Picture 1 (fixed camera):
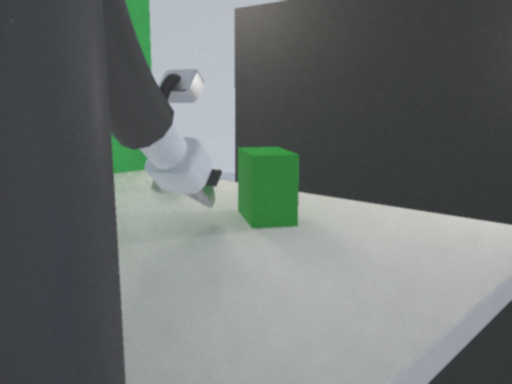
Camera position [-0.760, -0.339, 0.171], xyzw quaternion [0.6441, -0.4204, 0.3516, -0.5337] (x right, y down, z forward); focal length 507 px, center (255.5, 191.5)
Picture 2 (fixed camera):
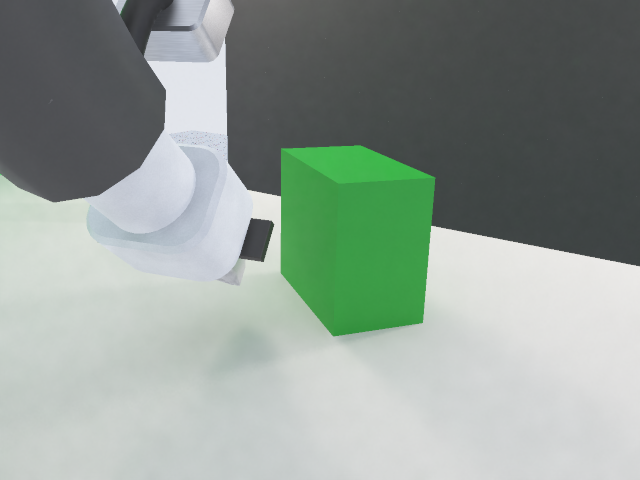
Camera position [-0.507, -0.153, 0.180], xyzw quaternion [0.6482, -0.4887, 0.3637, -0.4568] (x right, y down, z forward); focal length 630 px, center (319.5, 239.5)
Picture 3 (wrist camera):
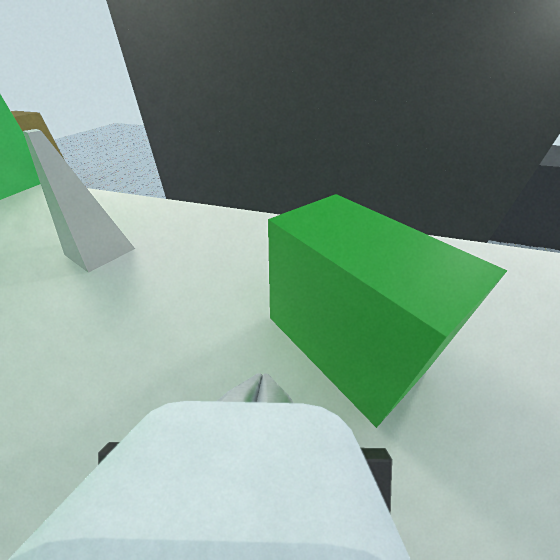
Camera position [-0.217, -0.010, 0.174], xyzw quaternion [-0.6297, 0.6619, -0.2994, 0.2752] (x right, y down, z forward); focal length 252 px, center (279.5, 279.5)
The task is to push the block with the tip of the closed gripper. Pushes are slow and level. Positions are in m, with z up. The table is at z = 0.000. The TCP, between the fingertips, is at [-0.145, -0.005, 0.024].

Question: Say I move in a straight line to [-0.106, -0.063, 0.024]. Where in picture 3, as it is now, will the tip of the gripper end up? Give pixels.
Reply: [341, 329]

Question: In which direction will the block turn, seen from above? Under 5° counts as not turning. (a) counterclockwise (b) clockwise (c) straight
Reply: c

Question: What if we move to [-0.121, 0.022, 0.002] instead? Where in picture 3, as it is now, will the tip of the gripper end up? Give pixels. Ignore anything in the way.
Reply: [226, 368]

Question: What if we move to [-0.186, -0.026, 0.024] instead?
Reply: [306, 464]

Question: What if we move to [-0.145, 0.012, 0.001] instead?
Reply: [238, 401]
